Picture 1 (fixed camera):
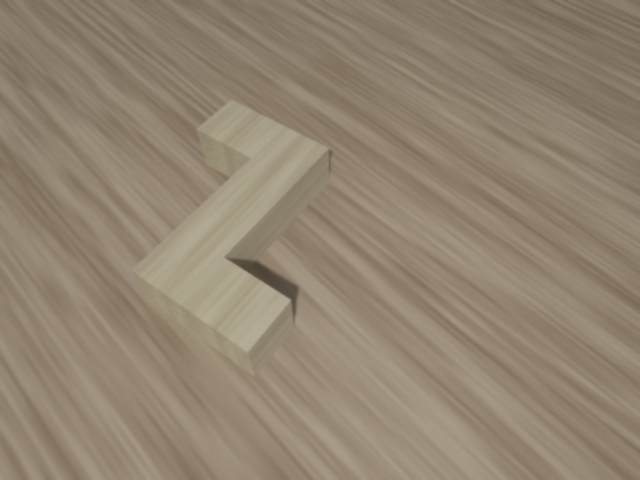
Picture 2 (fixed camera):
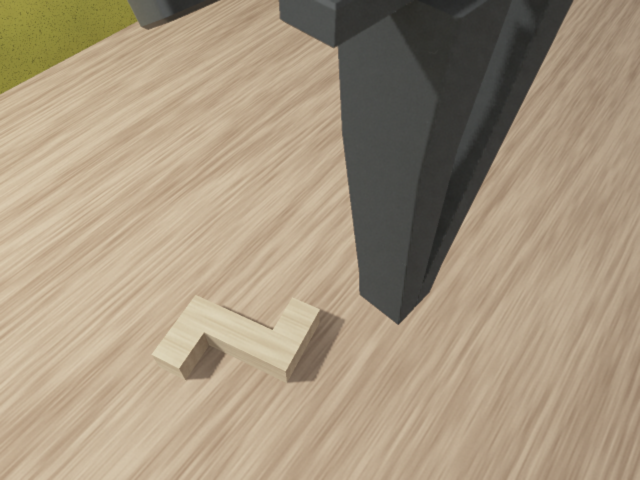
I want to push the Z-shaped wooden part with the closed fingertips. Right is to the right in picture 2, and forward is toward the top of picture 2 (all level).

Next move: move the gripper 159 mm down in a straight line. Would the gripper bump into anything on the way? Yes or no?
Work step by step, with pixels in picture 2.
Path of the gripper's tip: (394, 292) to (361, 423)
Height above the table: 183 mm to 24 mm
Nothing is in the way.
Answer: No
